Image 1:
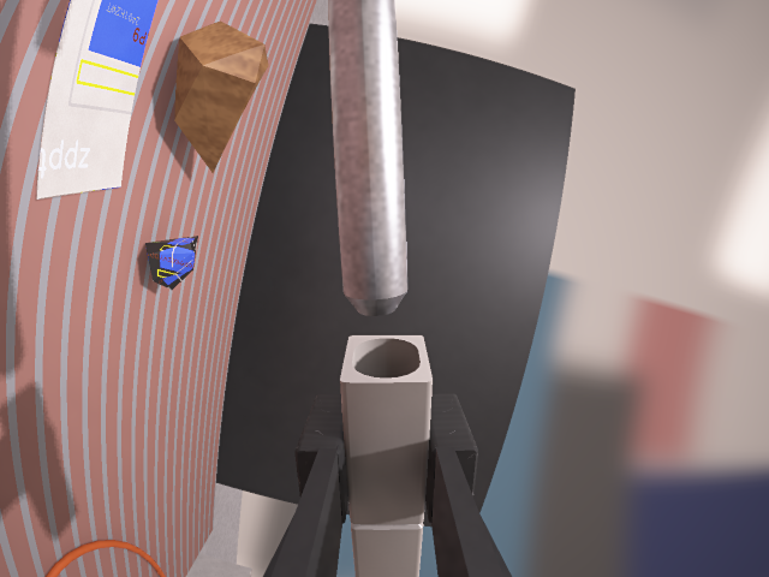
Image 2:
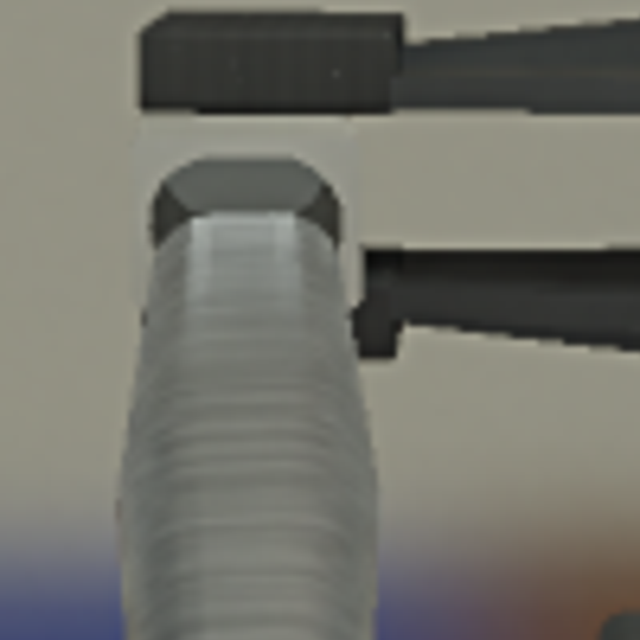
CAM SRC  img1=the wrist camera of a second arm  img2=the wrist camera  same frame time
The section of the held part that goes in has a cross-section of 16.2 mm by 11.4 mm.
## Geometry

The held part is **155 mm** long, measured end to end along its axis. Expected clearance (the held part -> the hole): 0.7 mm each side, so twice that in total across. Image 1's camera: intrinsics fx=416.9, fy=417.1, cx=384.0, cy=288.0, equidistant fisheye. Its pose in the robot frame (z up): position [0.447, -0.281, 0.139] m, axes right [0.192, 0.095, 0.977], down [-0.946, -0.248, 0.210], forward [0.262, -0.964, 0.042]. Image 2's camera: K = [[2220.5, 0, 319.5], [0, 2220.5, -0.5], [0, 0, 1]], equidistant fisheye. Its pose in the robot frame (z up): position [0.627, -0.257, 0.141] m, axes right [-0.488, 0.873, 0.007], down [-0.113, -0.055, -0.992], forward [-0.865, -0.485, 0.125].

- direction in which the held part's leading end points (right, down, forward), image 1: [0.05, 0.96, 0.28]
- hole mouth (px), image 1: (386, 356)
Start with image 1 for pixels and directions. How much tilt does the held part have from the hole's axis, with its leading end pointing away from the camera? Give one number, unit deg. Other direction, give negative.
0
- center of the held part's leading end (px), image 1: (376, 306)
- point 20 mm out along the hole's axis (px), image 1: (385, 253)
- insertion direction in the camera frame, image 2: [-0.03, -0.10, 0.99]
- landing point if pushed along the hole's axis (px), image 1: (377, 356)
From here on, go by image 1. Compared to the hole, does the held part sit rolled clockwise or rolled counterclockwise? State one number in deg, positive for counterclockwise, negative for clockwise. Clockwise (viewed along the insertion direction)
+2
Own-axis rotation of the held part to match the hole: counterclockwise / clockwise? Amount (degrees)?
2 deg clockwise
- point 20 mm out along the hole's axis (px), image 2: (246, 272)
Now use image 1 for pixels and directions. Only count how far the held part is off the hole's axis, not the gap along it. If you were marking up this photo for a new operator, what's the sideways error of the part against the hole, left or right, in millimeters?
Left, 1.7 mm
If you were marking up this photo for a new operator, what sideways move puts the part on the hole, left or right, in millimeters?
Right, 1.7 mm
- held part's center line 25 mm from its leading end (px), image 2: (247, 351)
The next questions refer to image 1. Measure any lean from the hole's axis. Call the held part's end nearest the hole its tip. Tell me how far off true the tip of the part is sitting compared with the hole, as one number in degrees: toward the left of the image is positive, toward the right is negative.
-2°
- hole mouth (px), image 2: (246, 225)
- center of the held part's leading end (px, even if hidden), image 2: (246, 267)
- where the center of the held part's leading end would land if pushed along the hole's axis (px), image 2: (246, 243)
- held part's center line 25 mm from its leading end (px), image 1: (369, 168)
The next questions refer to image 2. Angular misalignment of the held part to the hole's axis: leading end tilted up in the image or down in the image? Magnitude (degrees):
2 deg up
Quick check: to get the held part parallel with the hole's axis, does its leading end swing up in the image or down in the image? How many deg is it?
2 deg down
